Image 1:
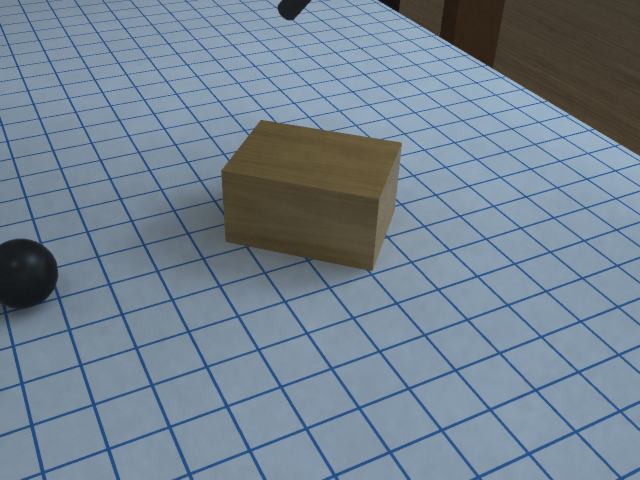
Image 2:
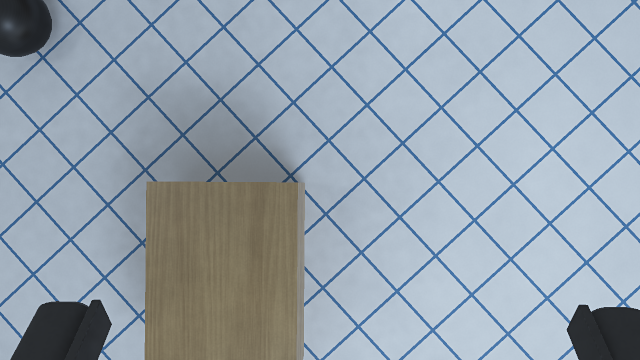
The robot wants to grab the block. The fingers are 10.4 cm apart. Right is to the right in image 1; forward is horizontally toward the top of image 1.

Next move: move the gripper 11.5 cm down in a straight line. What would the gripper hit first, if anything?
The block
